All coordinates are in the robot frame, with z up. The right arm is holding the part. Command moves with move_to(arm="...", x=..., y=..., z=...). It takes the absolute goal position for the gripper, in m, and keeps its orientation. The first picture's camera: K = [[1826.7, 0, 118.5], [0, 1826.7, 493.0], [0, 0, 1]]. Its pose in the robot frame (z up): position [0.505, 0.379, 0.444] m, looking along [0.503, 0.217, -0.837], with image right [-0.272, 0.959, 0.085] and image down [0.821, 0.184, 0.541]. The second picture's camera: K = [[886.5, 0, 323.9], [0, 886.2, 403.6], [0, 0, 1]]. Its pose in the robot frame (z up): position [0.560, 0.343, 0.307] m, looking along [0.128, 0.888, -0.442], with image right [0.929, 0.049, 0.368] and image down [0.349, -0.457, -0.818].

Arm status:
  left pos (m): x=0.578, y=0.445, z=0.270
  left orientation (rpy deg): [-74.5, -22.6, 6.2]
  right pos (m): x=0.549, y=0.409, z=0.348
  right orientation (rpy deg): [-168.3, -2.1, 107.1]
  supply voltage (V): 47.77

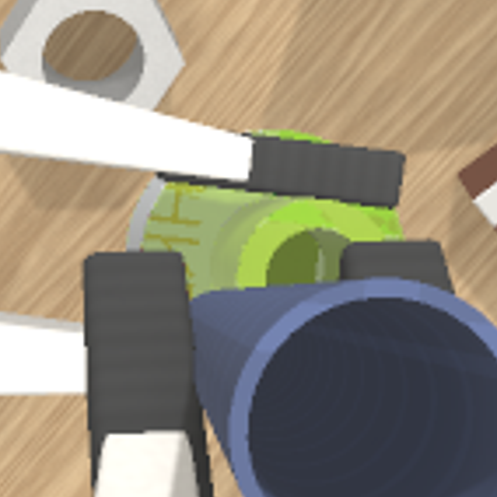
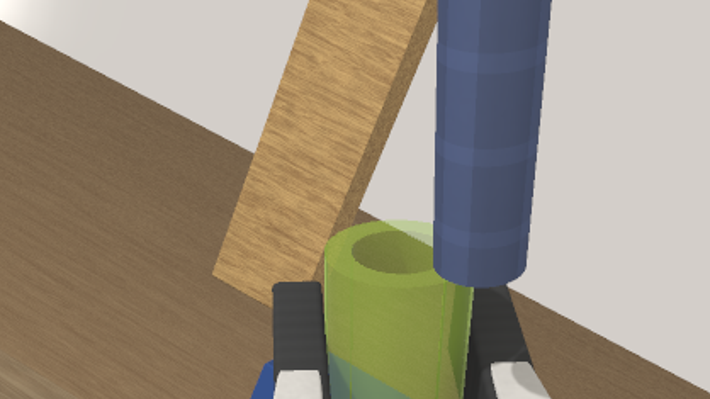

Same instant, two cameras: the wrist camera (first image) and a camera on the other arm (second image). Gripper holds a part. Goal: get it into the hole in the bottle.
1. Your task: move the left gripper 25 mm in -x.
move_to(arm="left", x=0.553, y=0.445, z=0.270)
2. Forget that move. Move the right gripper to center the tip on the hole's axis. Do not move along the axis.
move_to(arm="right", x=0.542, y=0.418, z=0.346)
